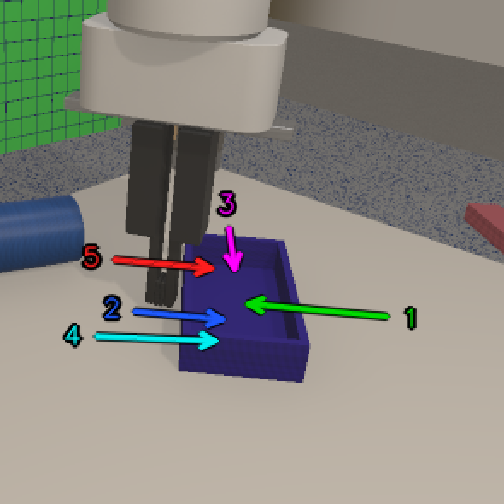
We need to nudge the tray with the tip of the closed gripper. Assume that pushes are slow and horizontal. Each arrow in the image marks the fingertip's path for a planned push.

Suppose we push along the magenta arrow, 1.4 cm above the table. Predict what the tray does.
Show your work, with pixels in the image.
The push goes from (229, 228) to (234, 268).
In the image, it goes mostly down.
The center of mass is at (236, 303). Projected to the push's height, it's at (238, 292).
The push's line passes through the center of mass.
Pushing down, through the center of mass, slides it with almost no turn.
Answer: It slides along with almost no turn.
